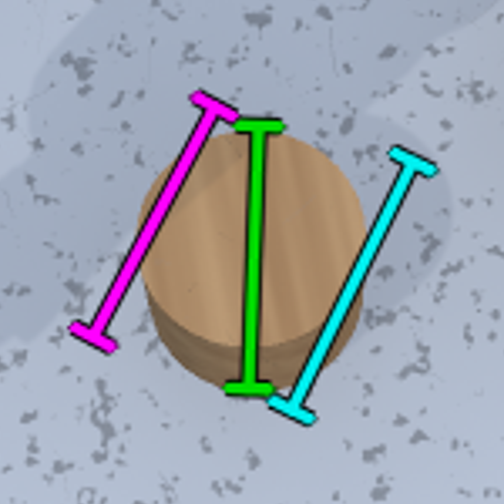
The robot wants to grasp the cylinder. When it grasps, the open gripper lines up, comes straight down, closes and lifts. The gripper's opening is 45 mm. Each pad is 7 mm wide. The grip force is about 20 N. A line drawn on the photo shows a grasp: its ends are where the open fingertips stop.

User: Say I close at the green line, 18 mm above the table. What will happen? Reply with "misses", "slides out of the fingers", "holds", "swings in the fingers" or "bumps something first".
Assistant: holds
